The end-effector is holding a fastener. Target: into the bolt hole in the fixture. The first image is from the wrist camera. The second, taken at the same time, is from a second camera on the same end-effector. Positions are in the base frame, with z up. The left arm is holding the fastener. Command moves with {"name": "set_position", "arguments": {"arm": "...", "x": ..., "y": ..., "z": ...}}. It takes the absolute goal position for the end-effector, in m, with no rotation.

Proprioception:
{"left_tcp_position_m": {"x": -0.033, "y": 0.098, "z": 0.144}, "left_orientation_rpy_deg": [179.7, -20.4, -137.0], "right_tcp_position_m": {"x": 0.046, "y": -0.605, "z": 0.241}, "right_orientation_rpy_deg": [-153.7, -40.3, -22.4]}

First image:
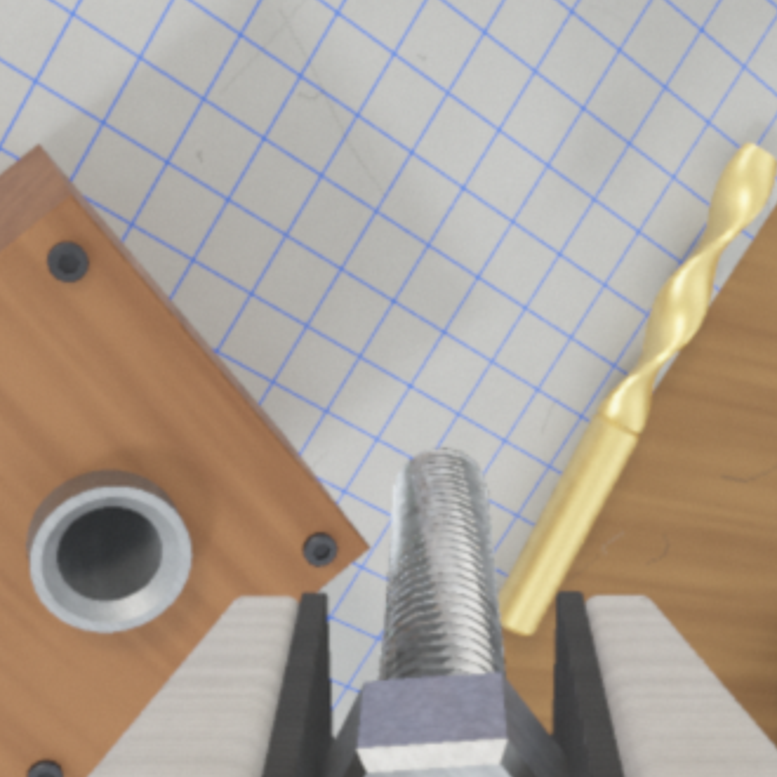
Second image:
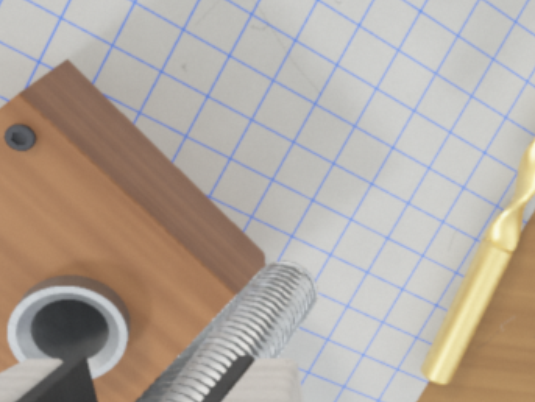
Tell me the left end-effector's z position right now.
0.144

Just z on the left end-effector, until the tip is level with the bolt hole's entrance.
{"name": "set_position", "arguments": {"arm": "left", "x": -0.033, "y": 0.098, "z": 0.134}}

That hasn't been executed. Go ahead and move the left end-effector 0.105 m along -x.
{"name": "set_position", "arguments": {"arm": "left", "x": -0.138, "y": 0.098, "z": 0.144}}
